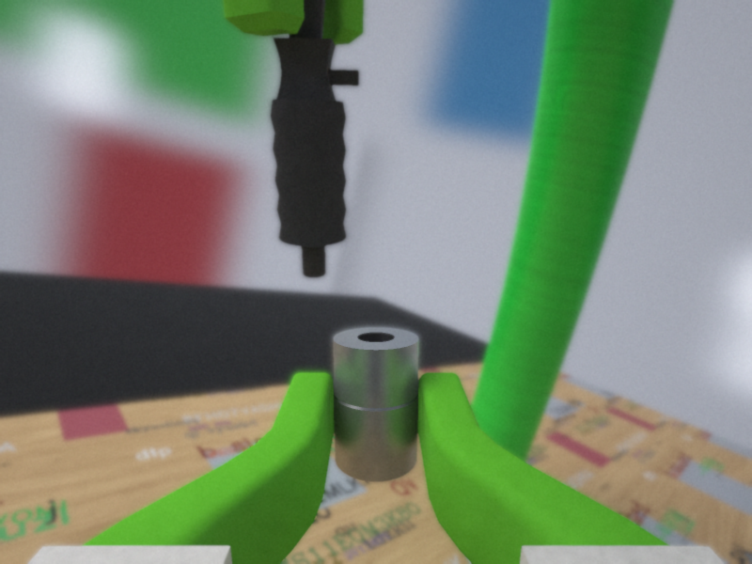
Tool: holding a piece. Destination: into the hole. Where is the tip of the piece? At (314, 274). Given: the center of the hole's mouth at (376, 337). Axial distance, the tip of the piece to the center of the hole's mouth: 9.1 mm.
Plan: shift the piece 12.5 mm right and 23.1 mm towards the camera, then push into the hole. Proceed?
Not yet. Swing the piece's tail end 15 deg away from the camera, pivoting on its tip. Then make that move, and guide it straight in.
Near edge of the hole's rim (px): (377, 341)
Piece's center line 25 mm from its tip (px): (310, 163)
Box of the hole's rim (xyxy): [358, 332, 393, 341]
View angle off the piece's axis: 68 deg
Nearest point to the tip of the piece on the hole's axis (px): (376, 288)
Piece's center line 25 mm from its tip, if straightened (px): (312, 163)
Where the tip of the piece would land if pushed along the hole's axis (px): (315, 312)
